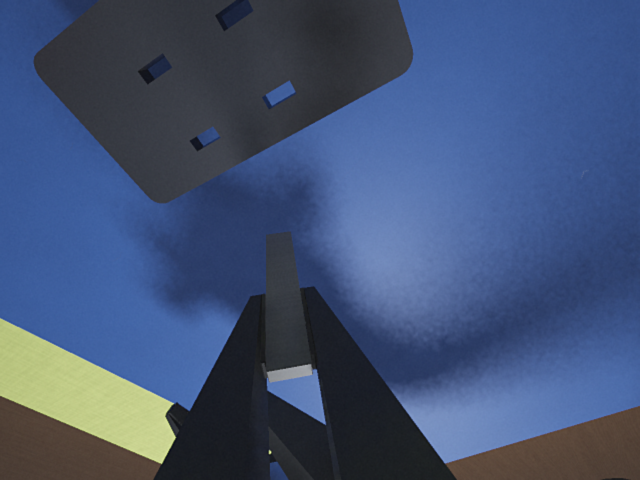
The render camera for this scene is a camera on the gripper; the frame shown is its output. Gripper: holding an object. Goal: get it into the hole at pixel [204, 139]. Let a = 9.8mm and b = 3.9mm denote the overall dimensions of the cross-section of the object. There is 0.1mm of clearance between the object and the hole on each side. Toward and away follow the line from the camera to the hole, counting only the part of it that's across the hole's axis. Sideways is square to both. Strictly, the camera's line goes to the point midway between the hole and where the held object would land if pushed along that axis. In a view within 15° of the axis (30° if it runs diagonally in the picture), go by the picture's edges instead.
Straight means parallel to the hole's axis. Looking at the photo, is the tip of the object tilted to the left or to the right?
To the left.
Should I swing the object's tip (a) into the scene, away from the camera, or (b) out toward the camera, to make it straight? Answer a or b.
b
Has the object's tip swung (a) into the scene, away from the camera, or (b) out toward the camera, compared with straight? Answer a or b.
a
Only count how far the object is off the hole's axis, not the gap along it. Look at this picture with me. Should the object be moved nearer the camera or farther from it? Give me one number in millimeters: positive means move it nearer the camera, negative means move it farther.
+21.4 mm
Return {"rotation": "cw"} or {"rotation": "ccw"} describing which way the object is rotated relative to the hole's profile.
{"rotation": "cw"}
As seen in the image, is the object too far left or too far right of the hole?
Too far right
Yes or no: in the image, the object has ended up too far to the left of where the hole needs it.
No
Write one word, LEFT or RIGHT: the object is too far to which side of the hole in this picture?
RIGHT
